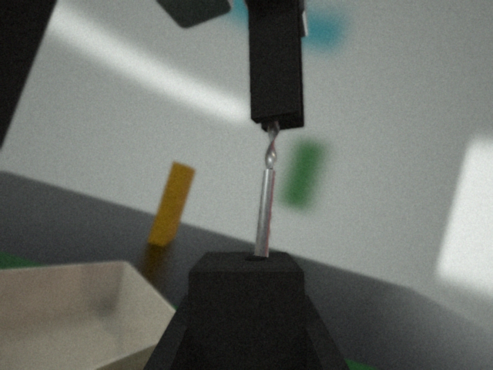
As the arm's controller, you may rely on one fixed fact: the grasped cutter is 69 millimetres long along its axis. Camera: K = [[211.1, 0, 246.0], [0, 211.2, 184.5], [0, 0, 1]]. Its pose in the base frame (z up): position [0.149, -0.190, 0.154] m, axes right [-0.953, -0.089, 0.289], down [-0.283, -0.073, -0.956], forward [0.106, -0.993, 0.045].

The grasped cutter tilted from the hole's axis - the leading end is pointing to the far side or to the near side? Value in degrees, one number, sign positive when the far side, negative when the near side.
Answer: -11

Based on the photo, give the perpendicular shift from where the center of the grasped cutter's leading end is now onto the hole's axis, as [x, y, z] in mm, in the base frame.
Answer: [2.4, -0.9, -0.8]

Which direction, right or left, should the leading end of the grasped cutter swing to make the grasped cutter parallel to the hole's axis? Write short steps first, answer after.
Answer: Leading end at [261, 257]
50 mm back along its center line: [274, 126]
If it were straight, that would be at [260, 113]
The difference has a component of 15.3 px right
At about 2.65 px/mm, that's 15.3 / 2.65 = 5.8 mm
Its tail end leans asin(5.8 / 50) = 7° that way, so its leading end points left
Answer: right

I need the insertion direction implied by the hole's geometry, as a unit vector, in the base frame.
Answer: [-0.29, 0.03, -0.96]

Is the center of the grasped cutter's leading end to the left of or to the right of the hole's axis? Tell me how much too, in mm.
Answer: 2.4 mm right

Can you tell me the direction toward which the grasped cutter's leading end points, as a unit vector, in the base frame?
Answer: [-0.18, 0.22, -0.96]

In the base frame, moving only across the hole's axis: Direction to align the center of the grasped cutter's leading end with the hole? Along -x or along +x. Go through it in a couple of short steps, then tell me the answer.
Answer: Move right ≈ -2.4 mm, along [-0.96, -0.04, 0.29]
Move to the far side ≈ 1.0 mm, along [0.03, -1.00, -0.04]
x: -2.4 × -0.96 + 1.0 × 0.03 = 2.3 mm
Answer: +x
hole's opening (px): [253, 258]
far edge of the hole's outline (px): [253, 256]
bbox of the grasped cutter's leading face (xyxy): [255, 256, 266, 258]
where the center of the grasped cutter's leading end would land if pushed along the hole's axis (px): [261, 259]
